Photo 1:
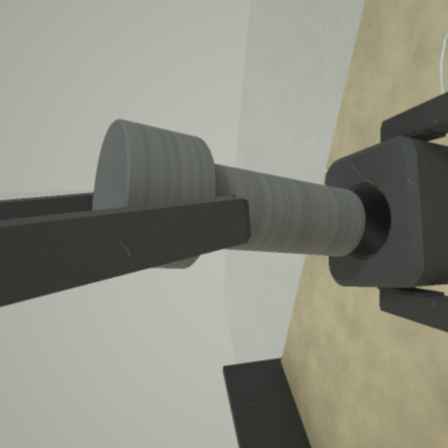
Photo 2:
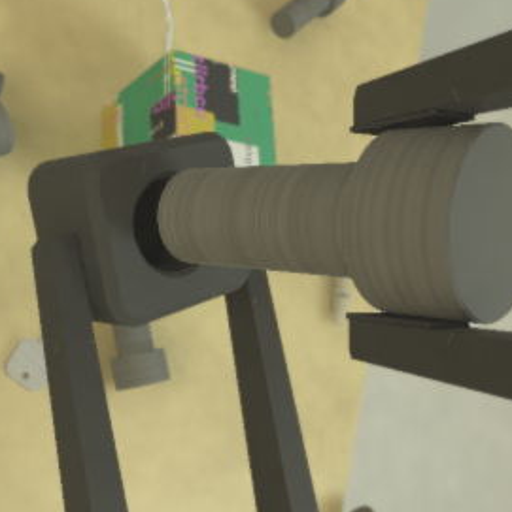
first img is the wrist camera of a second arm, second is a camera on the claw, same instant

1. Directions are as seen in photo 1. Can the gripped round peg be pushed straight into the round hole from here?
Not yet. Swing the gripped round peg's tail end 4° toward the bottom of the picture and 3° away from the viewer, pivoting on its tip. Move the gripped round peg 1 mm toward the top of the picture and 2 mm toward the viewer. Then guide it straight in.
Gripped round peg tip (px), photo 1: (339, 222)
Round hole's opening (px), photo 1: (361, 221)
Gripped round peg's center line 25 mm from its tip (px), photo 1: (275, 214)
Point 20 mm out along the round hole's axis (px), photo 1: (312, 218)
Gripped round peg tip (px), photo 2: (193, 216)
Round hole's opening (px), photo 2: (175, 224)
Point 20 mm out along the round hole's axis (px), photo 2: (233, 222)
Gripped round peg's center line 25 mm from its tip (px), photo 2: (278, 218)
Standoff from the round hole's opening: 8 mm
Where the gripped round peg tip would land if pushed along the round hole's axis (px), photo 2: (172, 216)
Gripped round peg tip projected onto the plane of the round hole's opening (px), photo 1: (357, 223)
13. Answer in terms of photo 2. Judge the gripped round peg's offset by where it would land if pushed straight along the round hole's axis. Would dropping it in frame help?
Yes
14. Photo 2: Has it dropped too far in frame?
No
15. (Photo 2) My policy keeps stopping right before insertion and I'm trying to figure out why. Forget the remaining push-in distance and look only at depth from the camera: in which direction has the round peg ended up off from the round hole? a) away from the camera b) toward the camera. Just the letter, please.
b
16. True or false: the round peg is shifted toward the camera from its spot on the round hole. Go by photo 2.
True
